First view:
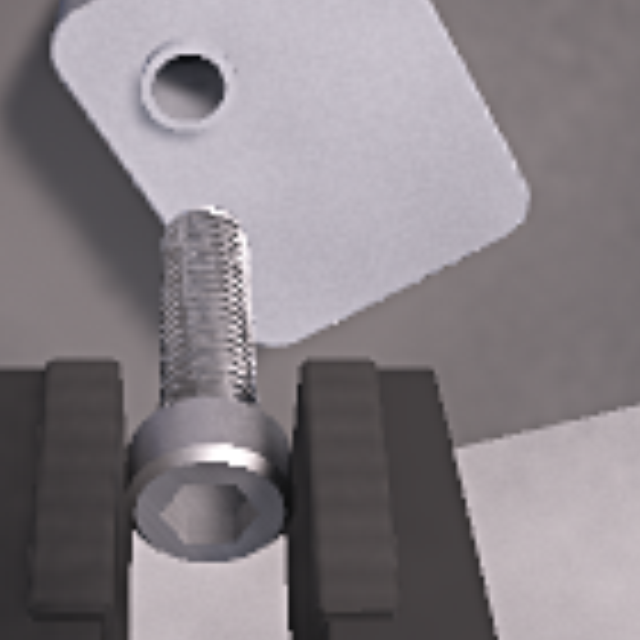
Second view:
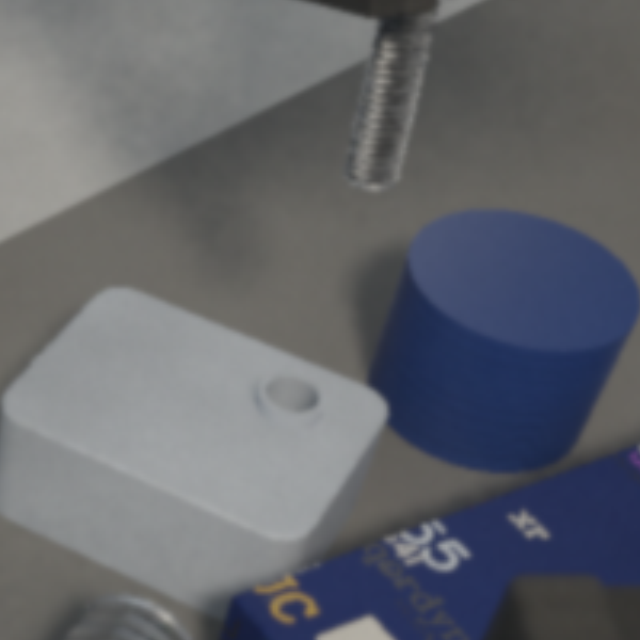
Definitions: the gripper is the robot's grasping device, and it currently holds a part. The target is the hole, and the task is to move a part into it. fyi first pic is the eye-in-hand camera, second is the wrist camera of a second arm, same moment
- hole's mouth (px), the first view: [188, 88]
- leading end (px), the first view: [205, 240]
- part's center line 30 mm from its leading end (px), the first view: [209, 474]
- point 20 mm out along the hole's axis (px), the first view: [191, 158]
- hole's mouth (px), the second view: [292, 394]
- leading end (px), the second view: [369, 178]
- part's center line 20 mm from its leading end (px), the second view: [400, 44]
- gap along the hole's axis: 44 mm
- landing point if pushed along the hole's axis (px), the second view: [299, 407]
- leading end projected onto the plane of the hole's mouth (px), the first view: [194, 63]
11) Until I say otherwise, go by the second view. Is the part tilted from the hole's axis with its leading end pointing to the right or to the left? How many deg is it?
right, 4°
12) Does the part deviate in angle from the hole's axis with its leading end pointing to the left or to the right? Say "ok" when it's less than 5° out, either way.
ok
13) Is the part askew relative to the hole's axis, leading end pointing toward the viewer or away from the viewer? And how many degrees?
toward, 5°
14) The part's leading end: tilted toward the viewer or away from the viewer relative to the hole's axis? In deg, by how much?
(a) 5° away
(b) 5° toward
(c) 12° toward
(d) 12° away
b
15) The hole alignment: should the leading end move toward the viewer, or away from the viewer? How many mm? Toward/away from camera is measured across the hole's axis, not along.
away, 3 mm
